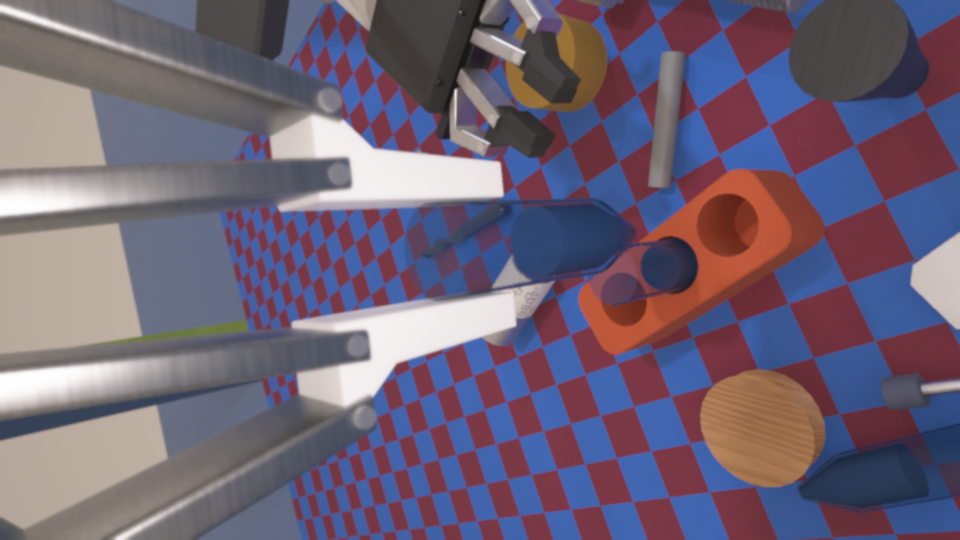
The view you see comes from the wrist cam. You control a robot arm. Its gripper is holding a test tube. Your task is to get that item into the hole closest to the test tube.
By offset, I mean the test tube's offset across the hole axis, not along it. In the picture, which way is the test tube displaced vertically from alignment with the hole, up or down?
Up
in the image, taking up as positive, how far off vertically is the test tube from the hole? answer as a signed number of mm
+1.1 mm
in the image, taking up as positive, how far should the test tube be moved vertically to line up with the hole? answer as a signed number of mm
-1.1 mm
